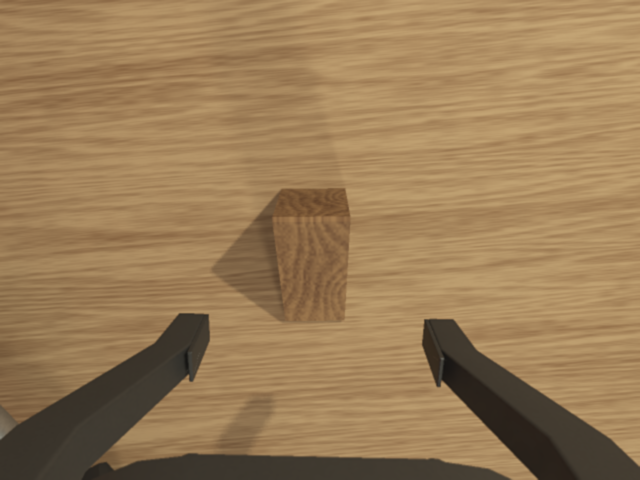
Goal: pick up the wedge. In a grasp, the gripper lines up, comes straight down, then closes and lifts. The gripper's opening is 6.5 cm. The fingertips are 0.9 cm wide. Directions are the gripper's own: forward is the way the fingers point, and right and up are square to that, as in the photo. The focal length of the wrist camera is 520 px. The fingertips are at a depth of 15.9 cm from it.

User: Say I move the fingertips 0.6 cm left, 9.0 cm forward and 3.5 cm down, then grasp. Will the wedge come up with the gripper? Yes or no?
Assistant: Yes

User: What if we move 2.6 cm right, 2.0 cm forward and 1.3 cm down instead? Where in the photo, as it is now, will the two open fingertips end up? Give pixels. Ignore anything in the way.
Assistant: [298, 333] and [484, 338]

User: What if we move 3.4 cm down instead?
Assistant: [214, 419] and [413, 423]

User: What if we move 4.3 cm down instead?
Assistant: [215, 443] and [411, 447]

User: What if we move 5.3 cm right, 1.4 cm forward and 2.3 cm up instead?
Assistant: [381, 243] and [586, 248]

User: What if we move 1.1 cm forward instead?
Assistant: [216, 311] and [416, 315]

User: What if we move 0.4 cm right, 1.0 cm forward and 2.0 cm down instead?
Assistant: [229, 365] and [422, 370]

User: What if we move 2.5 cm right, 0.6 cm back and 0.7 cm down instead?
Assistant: [289, 360] and [507, 365]
